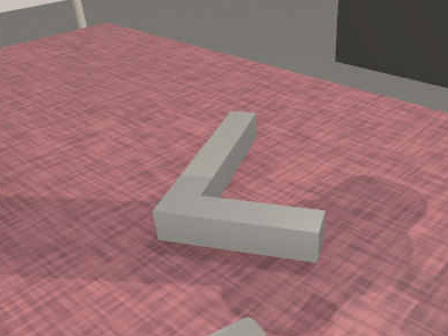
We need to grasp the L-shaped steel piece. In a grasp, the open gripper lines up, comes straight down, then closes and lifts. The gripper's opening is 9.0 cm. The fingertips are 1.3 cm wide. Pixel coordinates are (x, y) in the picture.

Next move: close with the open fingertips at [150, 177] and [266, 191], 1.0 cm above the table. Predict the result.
It's held firmly, and lifts cleanly.
